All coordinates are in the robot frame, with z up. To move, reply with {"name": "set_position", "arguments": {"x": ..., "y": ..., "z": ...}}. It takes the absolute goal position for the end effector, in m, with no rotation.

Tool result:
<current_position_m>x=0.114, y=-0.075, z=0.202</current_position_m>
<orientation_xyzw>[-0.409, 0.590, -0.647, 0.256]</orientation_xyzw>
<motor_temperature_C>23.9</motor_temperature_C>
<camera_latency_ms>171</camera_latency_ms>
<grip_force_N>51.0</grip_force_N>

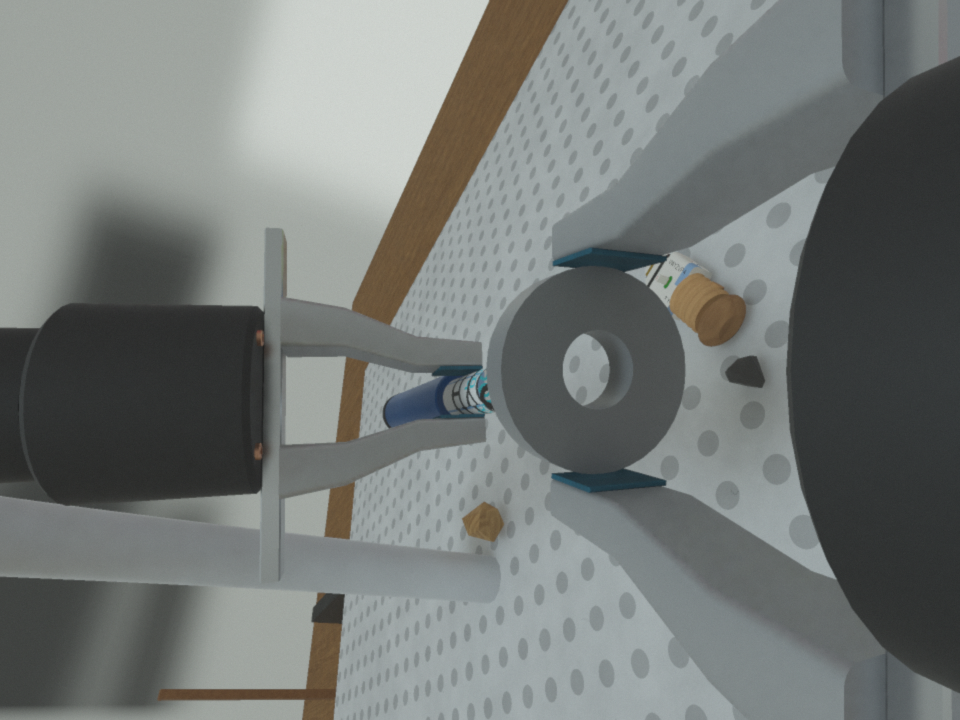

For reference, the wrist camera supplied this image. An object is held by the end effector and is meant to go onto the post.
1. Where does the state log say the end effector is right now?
x=0.114, y=-0.075, z=0.202
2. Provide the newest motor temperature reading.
23.9 C
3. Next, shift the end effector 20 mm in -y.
{"name": "set_position", "arguments": {"x": 0.114, "y": -0.095, "z": 0.202}}
